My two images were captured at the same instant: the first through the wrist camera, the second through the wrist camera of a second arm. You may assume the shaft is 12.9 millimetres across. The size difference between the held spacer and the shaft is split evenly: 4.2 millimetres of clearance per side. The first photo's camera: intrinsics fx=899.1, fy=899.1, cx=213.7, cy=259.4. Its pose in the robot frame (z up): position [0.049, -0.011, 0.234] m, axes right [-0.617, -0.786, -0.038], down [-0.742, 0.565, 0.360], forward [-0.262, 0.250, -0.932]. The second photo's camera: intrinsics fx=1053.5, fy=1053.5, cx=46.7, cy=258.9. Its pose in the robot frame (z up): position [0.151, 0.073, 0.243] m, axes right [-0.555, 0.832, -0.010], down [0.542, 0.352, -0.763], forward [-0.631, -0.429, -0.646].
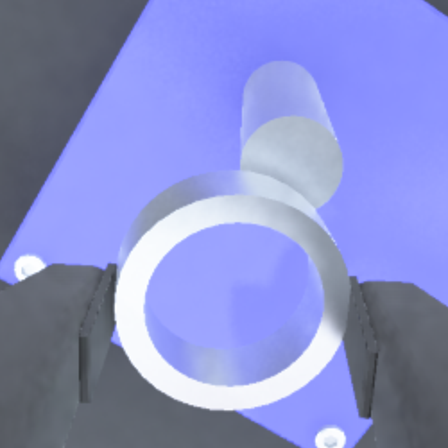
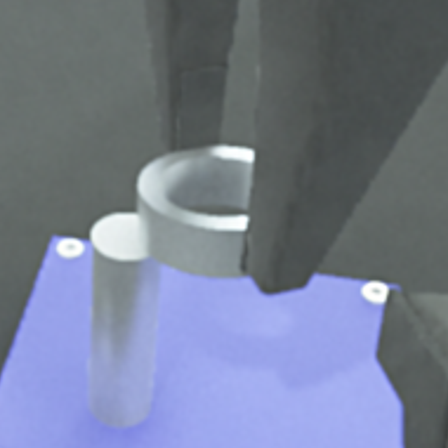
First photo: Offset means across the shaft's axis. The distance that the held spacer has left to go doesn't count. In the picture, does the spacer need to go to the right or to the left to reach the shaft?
It needs to go to the right.
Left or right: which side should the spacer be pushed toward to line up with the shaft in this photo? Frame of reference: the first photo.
right
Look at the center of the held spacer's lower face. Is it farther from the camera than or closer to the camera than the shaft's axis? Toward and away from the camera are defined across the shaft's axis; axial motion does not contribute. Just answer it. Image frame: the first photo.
Farther
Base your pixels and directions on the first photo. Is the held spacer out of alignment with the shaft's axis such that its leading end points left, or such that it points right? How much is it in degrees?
7 deg left
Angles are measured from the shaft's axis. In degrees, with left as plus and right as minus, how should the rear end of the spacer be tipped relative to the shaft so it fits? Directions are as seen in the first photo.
+7°
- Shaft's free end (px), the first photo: (291, 166)
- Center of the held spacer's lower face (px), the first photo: (226, 274)
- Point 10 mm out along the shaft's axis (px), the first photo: (295, 190)
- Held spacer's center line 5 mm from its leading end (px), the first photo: (230, 290)
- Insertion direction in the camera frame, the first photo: [0.04, -0.36, 0.93]
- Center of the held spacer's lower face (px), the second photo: (218, 235)
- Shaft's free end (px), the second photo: (128, 236)
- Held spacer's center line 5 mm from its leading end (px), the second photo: (219, 210)
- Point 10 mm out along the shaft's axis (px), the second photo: (130, 191)
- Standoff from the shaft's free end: 2.8 mm
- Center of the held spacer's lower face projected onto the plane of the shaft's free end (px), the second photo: (216, 247)
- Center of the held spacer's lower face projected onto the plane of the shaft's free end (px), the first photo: (226, 266)
